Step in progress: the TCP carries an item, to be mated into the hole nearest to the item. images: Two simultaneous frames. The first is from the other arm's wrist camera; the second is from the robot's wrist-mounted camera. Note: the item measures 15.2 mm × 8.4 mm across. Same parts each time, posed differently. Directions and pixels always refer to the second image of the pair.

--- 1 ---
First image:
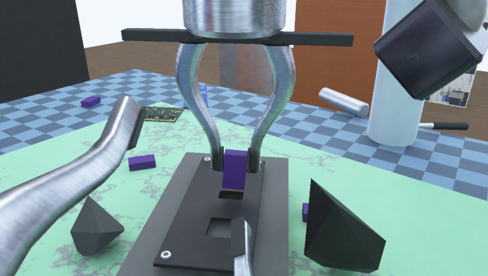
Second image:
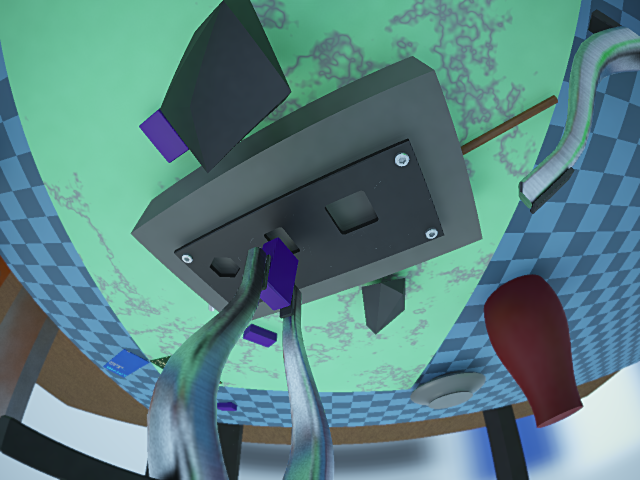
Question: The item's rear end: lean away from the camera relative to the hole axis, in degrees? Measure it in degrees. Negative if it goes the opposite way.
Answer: -2
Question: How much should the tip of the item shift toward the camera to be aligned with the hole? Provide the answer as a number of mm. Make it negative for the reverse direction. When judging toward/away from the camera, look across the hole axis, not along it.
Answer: -3
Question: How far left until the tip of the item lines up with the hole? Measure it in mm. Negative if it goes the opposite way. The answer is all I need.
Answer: 0

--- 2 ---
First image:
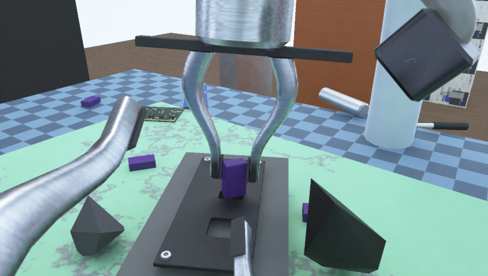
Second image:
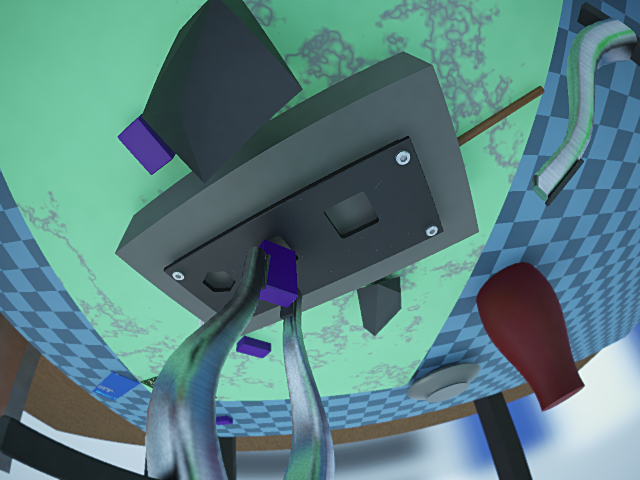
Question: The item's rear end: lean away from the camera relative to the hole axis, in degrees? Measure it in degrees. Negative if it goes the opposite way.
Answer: -2
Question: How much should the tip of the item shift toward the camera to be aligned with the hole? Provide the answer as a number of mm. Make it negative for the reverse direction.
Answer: -1
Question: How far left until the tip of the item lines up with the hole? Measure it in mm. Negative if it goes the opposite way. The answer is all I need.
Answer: -2

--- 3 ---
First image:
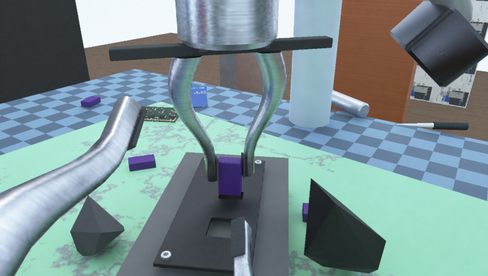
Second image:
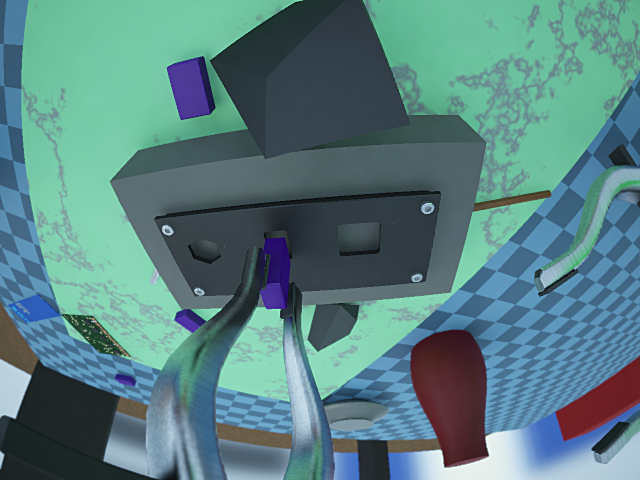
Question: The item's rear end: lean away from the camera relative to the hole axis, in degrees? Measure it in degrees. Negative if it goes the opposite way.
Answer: 0
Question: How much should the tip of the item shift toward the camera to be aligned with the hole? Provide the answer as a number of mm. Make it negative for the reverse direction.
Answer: +1
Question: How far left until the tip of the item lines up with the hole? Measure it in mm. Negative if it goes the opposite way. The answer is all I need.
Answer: 0

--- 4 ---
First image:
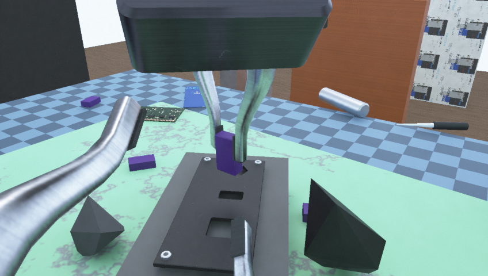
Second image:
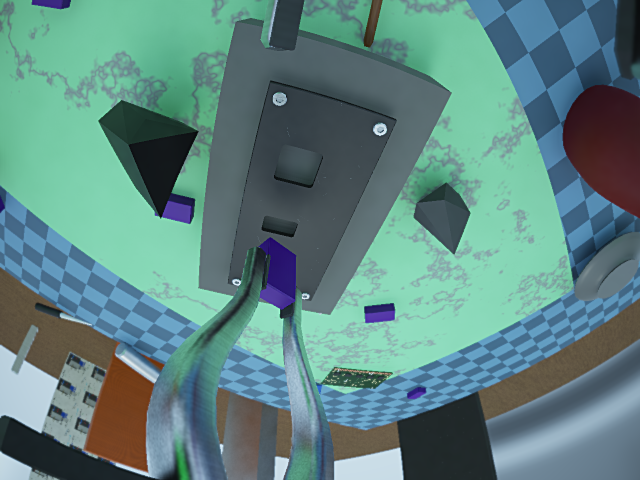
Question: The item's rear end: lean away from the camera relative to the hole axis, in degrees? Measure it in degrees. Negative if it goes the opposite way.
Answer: -1
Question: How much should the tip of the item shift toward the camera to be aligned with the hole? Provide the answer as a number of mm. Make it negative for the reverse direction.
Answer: -6
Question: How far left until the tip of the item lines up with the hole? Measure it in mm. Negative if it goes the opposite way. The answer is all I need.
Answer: +1

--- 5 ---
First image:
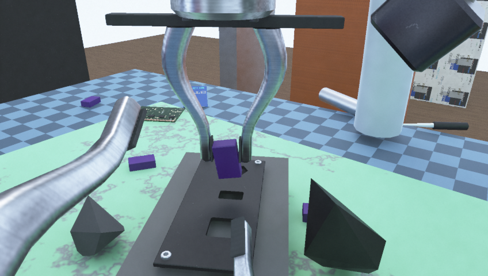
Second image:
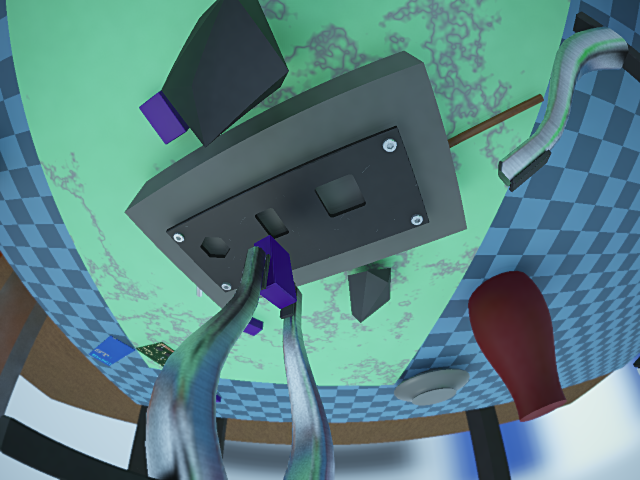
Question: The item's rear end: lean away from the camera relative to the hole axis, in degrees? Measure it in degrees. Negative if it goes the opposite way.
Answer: +1
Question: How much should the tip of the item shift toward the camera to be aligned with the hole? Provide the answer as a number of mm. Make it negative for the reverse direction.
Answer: -1
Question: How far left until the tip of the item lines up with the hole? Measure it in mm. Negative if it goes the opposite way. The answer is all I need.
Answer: +2
